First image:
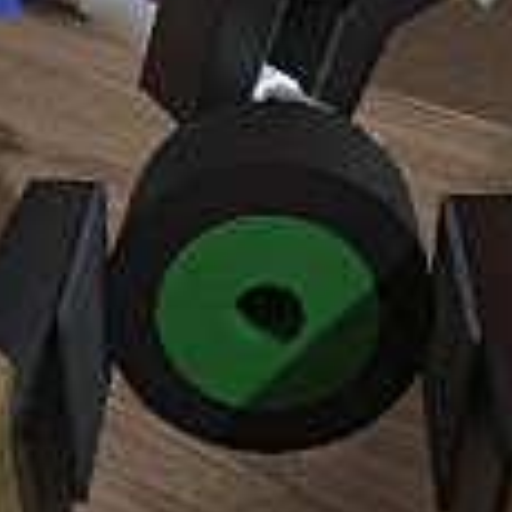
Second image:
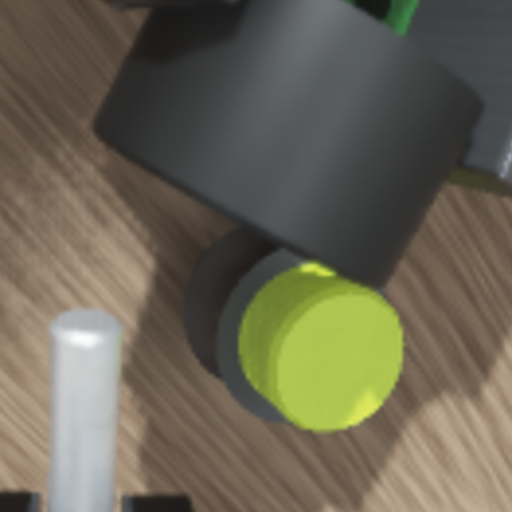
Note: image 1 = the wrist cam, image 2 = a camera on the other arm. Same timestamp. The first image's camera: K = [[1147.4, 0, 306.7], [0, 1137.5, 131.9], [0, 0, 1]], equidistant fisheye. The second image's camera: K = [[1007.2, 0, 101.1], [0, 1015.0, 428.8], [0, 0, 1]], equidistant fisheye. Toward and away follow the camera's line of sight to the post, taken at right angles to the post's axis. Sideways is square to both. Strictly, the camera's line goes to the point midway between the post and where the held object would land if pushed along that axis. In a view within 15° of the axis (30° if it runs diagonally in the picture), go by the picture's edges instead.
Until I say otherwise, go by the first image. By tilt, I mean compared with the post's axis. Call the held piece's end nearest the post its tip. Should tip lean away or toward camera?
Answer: toward
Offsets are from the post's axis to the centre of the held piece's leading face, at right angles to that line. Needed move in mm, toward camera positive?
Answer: -11 mm
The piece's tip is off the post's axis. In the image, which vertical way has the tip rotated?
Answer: Up
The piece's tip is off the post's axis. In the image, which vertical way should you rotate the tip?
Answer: Down
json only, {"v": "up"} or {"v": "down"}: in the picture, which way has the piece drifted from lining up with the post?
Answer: {"v": "down"}
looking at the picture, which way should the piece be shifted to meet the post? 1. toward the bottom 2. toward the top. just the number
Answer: 2
